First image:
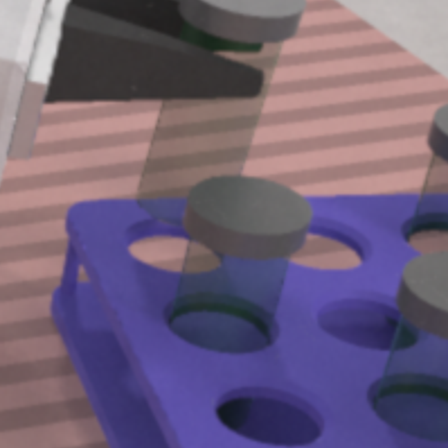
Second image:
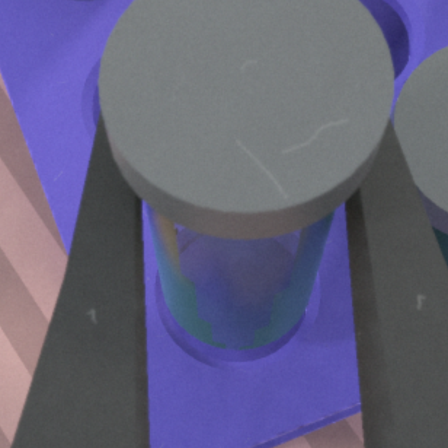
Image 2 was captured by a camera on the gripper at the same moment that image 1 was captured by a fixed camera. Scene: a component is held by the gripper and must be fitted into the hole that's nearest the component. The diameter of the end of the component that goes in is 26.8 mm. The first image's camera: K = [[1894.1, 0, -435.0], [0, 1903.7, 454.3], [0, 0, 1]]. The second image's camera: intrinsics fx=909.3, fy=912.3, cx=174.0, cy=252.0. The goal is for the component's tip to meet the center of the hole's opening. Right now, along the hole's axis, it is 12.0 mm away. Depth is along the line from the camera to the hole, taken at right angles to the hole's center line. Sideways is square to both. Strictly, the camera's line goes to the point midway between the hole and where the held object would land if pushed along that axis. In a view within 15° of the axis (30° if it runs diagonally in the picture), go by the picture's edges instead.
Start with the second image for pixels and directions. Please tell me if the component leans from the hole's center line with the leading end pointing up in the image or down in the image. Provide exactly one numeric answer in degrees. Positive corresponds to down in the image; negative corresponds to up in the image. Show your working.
Leading end at (236, 278)
50 mm back along its center line: (241, 149)
If it were straight, that would be at (250, 173)
The difference has a component of 25.3 px up in the image
At about 7.4 px/mm, that's 25.3 / 7.4 = 3.4 mm
Its tail end leans asin(3.4 / 50) = 4° that way, so its leading end points down in the image
Final answer: 4
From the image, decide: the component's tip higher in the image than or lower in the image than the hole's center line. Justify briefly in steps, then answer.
Leading end at (236, 278), hole at (237, 288)
Gap along the axis ≈ 12.0 mm
Pushed straight in, it lands at (234, 294)
Its miss has a component of 6.0 px down in the image
Scale that way ≈ 5.1 px/mm
Offset = 6.0 / 5.1 = 1.2 mm
Final answer: lower
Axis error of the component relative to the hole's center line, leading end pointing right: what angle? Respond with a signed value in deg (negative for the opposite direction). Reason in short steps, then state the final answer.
Leading end at (236, 278)
50 mm back along its center line: (241, 149)
If it were straight, that would be at (250, 173)
The difference has a component of 7.6 px left
At about 7.95 px/mm, that's 7.6 / 7.95 = 1.0 mm
Its tail end leans asin(1.0 / 50) = 1° that way, so its leading end points right
Final answer: 1
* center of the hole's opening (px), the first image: (177, 244)
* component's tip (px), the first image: (180, 207)
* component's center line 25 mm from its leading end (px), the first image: (204, 131)
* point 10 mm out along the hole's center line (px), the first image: (183, 215)
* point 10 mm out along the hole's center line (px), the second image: (239, 274)
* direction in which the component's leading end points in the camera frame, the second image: [0.05, 0.35, 0.93]
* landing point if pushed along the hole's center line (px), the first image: (173, 242)
